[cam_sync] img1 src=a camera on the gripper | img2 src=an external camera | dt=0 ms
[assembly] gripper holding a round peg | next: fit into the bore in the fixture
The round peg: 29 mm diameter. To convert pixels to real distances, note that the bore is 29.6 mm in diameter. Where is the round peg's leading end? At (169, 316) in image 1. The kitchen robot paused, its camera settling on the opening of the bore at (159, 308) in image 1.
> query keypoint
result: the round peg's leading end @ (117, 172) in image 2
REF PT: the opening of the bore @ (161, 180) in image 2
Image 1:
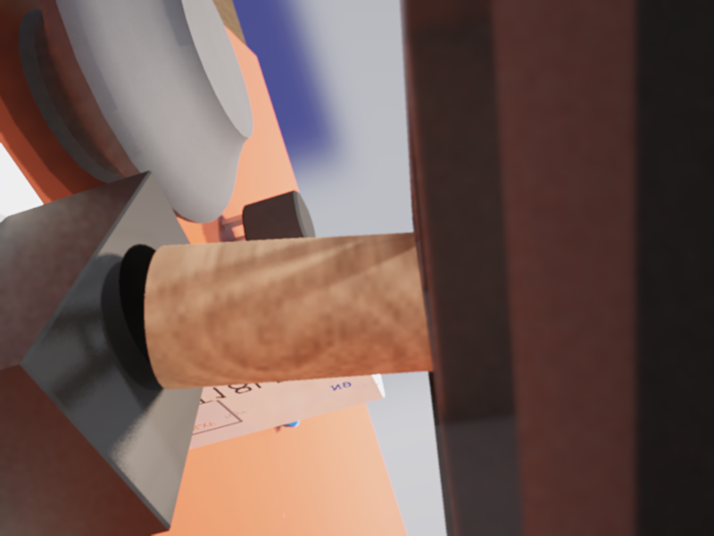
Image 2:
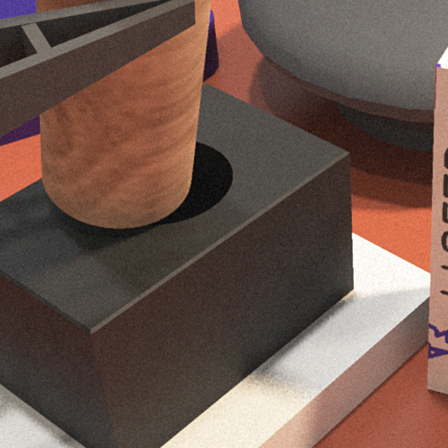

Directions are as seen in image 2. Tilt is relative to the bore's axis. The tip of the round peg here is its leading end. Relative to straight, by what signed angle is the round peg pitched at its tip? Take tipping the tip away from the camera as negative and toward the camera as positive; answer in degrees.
-12°
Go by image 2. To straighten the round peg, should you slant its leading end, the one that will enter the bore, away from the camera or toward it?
toward
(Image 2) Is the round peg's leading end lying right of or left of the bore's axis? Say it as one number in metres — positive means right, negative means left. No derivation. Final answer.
-0.0082
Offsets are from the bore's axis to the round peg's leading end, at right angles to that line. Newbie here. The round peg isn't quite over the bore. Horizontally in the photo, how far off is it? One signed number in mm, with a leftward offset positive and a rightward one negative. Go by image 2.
+8.2 mm
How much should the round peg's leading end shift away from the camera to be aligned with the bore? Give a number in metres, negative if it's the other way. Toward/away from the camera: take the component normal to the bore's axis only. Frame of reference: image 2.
+0.0030
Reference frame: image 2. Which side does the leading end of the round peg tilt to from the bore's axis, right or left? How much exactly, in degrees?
9 degrees left
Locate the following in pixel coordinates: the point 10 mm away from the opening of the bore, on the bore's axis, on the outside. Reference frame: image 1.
(201, 295)
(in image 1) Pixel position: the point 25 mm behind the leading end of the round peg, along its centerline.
(293, 309)
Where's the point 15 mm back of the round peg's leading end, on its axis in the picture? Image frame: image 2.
(120, 119)
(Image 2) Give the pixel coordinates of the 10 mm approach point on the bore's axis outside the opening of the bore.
(154, 140)
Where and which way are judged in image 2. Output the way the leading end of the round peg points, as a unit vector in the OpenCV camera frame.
[-0.23, 0.64, 0.73]
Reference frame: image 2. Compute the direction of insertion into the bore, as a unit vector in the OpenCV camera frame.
[-0.02, 0.77, 0.63]
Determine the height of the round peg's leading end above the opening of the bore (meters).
0.0057
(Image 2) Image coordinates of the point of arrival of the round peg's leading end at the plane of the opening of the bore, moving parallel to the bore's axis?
(122, 195)
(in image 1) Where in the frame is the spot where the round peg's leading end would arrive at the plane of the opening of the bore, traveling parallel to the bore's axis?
(144, 324)
